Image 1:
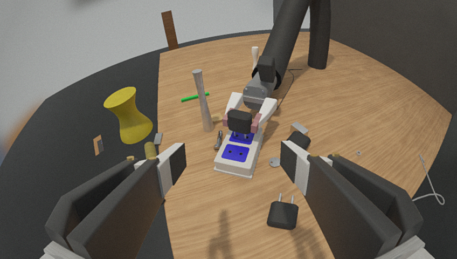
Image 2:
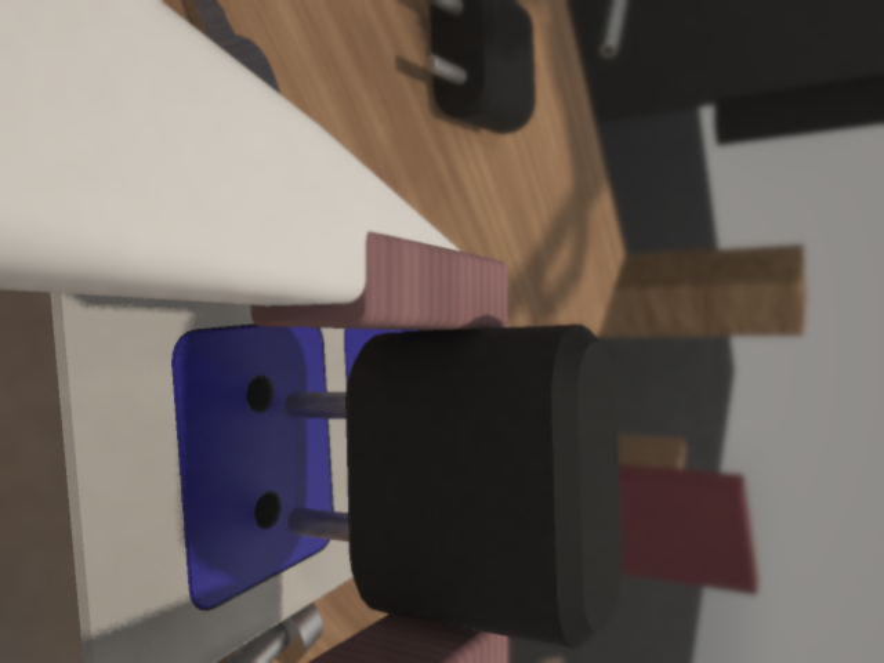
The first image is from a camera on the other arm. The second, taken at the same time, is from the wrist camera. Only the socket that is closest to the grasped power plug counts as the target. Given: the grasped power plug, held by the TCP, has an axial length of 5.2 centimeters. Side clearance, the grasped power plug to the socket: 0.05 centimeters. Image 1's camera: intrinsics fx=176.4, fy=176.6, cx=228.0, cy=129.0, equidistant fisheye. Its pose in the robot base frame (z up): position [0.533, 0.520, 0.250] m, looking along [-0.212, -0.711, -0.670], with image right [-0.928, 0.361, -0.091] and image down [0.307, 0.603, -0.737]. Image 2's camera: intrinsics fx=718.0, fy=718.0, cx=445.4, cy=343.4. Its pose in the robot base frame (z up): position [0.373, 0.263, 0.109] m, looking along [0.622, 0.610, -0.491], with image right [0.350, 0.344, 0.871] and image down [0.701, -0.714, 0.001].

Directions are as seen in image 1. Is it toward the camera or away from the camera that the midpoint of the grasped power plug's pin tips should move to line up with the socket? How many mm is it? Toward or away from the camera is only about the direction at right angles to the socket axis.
Away, 2.8 mm
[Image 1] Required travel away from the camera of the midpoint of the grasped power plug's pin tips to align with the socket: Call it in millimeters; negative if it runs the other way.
2.8
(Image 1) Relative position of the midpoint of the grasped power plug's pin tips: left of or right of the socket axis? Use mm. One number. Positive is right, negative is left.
-3.4
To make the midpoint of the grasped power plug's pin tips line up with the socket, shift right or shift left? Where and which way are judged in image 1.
Right
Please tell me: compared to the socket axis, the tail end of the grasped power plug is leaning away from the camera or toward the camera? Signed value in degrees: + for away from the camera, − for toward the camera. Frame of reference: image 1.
0
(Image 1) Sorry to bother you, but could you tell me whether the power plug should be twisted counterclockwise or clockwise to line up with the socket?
Counterclockwise
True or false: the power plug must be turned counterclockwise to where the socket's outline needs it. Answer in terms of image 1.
True
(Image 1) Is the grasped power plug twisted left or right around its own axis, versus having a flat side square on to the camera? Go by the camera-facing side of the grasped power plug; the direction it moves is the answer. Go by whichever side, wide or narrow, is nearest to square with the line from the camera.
Left
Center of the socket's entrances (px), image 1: [242, 136]
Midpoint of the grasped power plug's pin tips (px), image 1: [240, 136]
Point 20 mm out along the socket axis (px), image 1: [241, 128]
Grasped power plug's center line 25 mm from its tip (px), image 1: [239, 126]
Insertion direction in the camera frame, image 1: [0.09, 0.74, 0.67]
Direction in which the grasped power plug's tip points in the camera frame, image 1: [0.06, 0.74, 0.67]
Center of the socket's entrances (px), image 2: [264, 452]
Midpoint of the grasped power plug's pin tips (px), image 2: [293, 462]
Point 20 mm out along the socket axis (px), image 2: [365, 462]
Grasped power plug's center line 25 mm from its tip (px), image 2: [423, 471]
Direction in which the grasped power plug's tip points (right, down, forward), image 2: [-0.87, 0.03, 0.50]
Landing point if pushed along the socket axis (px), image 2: [281, 461]
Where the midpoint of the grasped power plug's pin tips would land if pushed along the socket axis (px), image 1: [240, 137]
